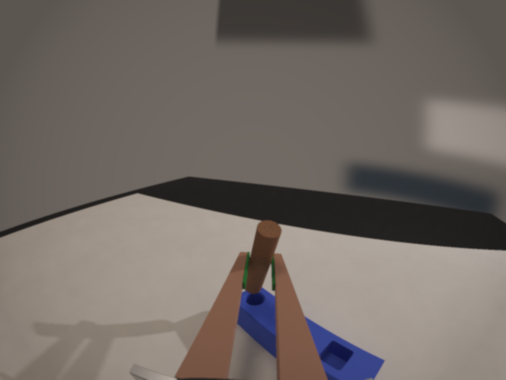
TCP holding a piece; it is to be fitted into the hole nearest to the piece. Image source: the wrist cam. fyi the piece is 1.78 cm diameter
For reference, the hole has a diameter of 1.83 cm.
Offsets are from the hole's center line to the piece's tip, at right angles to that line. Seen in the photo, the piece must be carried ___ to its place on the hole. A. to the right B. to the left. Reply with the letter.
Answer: A

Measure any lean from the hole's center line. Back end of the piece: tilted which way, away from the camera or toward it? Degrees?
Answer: Toward the camera, 17.9°

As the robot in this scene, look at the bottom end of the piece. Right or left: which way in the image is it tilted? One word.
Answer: left

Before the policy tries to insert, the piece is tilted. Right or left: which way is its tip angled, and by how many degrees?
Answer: Left, 8.3 degrees

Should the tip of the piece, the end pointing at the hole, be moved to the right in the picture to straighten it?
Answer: Yes

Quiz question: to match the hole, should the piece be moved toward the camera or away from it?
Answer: Toward it

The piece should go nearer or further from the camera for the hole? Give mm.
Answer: Nearer, 4 mm.
